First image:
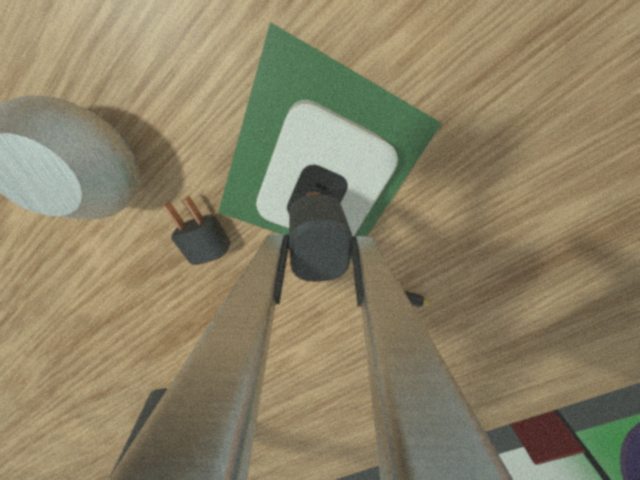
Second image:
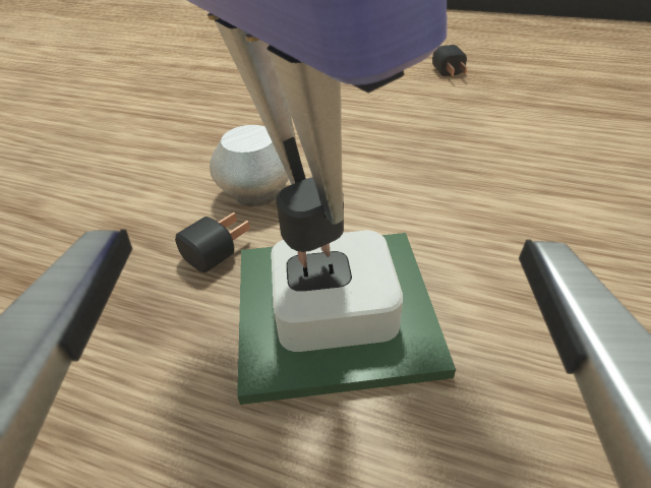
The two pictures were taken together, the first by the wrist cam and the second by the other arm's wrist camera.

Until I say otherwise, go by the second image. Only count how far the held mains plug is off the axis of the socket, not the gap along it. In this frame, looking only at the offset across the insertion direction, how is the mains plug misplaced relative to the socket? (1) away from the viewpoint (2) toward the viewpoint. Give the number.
1
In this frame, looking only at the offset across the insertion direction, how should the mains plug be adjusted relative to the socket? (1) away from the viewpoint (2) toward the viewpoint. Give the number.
2
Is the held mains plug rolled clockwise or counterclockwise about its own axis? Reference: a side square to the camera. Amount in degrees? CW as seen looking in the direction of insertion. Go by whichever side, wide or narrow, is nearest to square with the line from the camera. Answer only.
26.6° counterclockwise
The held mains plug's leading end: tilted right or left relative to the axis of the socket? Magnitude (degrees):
0.0°
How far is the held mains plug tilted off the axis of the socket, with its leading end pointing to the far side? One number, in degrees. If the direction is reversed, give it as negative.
2.5
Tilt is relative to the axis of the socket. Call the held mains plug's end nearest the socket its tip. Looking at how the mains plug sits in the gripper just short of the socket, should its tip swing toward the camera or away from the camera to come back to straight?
Its tip should swing 2.5° toward the camera.
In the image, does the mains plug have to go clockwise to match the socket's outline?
Yes.
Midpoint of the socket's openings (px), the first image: (316, 198)
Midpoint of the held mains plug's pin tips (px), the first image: (313, 205)
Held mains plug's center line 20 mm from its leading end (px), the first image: (316, 226)
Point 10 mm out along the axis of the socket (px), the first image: (317, 206)
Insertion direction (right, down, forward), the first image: [-0.06, -0.55, 0.83]
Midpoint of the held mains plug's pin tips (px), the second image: (314, 258)
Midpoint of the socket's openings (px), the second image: (318, 270)
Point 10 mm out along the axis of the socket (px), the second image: (317, 255)
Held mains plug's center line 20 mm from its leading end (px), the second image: (312, 228)
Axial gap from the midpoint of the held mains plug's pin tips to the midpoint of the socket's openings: 7 mm
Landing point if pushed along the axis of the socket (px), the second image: (315, 268)
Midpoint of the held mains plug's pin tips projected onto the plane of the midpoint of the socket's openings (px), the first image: (312, 199)
